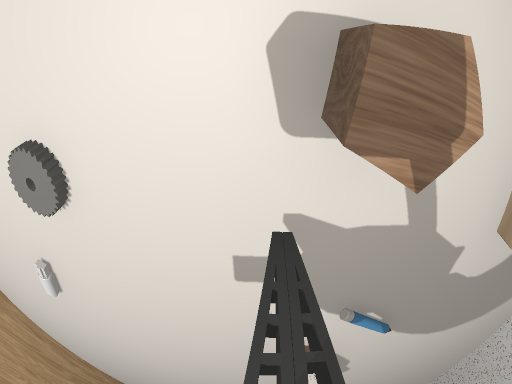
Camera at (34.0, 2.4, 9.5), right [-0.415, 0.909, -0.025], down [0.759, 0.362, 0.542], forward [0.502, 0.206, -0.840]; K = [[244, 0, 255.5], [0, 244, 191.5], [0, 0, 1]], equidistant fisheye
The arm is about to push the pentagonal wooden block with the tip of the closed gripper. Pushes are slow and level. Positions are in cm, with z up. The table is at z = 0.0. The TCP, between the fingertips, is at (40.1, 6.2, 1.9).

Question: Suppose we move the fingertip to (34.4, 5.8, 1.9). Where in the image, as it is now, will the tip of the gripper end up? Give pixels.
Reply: (350, 113)

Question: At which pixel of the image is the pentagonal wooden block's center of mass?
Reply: (405, 98)

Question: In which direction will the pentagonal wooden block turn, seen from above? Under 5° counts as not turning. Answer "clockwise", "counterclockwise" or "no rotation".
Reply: clockwise

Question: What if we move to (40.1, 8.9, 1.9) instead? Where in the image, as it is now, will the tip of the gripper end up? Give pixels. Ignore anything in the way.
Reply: (332, 253)

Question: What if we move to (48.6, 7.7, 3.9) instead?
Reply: (238, 351)

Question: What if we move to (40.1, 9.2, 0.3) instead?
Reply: (331, 232)

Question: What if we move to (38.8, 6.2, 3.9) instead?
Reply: (304, 252)

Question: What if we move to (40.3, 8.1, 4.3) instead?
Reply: (325, 296)

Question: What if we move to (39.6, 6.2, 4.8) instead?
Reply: (293, 288)

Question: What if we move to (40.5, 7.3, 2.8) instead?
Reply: (302, 264)
